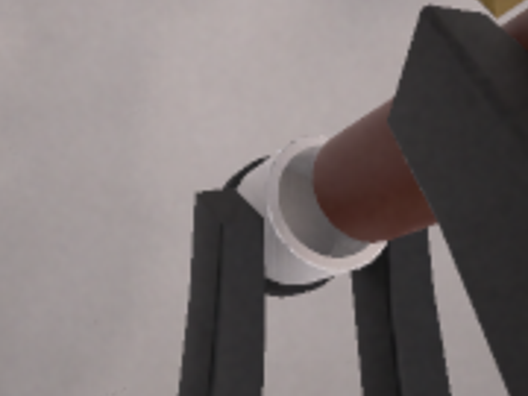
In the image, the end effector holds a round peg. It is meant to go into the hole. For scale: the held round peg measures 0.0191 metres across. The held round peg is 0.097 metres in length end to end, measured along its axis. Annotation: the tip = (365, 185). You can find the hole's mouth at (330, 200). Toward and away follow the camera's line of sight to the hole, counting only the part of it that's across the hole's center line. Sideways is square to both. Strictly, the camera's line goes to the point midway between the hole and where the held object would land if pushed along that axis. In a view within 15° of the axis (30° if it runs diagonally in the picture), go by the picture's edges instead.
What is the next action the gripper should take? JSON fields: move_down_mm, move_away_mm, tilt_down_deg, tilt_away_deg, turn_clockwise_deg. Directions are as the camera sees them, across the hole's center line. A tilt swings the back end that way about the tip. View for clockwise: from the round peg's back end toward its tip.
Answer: {"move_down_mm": -0.3, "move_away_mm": -0.3, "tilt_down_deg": 0, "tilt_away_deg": 0, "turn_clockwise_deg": 0}
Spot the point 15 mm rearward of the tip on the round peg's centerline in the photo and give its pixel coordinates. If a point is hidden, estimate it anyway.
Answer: (404, 165)
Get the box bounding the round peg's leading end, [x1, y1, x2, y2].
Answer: [312, 130, 417, 242]
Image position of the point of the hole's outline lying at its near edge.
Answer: (285, 222)
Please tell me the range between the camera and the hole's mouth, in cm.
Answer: 17.9 cm
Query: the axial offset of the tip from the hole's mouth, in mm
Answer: 14.8 mm
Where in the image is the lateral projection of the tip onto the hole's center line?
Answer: (363, 183)
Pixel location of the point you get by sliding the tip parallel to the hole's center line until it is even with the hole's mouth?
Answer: (332, 201)
